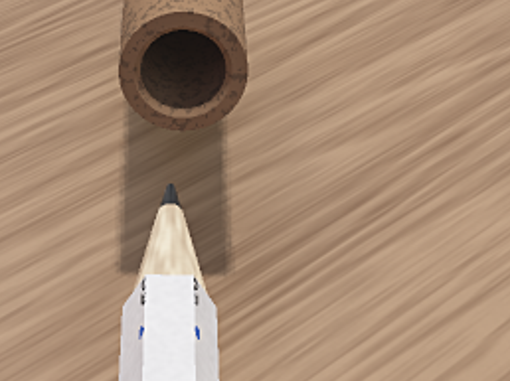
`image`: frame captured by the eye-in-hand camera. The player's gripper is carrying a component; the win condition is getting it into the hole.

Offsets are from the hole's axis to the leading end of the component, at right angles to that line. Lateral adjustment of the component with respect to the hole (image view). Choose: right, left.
Right
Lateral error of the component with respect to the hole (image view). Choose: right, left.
Left
